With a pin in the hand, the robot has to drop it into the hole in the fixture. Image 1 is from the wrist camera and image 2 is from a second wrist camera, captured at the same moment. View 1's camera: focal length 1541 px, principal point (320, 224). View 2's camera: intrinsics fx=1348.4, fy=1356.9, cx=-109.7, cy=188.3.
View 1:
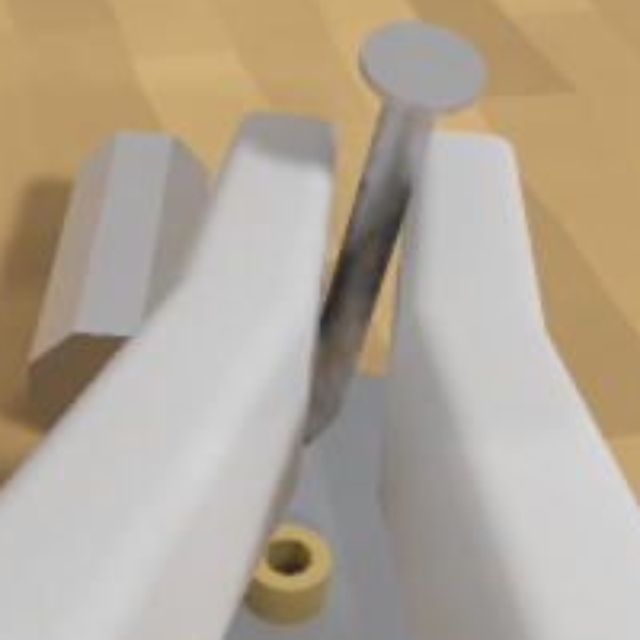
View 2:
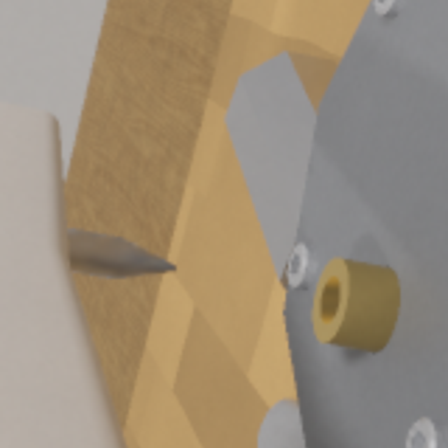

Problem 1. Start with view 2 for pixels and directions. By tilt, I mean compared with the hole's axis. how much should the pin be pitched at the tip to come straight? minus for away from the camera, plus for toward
+12°
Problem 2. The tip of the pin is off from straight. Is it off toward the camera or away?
away
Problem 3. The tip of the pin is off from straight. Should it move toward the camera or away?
toward
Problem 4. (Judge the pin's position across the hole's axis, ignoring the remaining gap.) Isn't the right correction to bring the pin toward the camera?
No
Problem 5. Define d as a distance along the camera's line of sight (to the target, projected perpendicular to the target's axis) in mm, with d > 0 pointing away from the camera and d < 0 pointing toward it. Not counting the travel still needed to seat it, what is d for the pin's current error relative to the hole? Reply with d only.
-0.9
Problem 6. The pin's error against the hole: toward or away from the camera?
Toward
